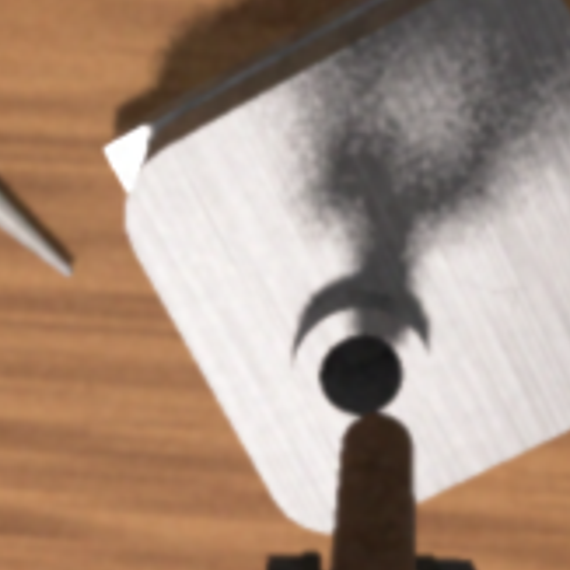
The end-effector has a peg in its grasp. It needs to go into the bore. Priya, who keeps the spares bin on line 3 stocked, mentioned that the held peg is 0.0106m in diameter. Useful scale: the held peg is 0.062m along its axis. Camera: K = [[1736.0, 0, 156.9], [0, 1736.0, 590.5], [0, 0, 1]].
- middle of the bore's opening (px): [361, 375]
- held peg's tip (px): [377, 447]
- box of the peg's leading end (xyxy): [340, 412, 413, 481]
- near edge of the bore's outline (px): [354, 335]
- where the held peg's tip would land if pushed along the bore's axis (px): [365, 376]
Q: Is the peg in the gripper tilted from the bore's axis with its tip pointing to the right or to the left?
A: right
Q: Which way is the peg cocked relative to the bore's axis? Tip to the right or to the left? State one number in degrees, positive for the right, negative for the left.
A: 3.5
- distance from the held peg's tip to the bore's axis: 0.1 cm
